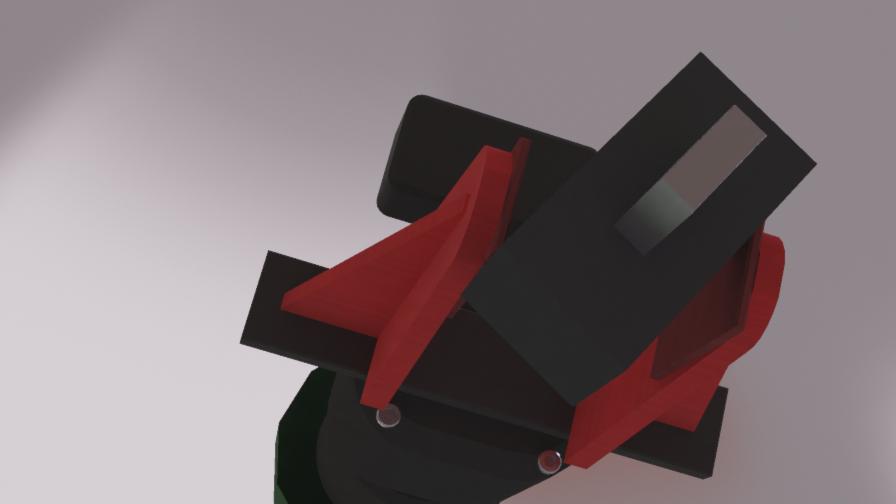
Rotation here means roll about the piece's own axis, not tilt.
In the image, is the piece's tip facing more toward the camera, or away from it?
Toward
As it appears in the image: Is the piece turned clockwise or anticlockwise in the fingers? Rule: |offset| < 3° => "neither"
Clockwise
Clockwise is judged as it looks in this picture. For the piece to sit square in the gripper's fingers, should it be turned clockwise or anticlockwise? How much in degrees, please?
Anticlockwise, 29°
